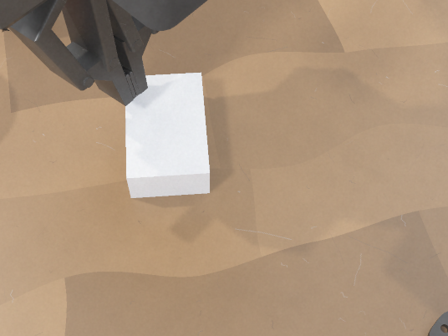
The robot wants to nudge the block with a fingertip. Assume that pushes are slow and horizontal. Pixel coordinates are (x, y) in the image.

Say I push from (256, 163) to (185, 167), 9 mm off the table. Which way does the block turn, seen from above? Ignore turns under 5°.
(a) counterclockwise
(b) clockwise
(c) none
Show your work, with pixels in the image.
In the image, it goes mostly left.
The center of mass is at (166, 134).
The push's line passes below the center of mass.
Pushing left, below the center of mass, turns it clockwise.
Answer: b
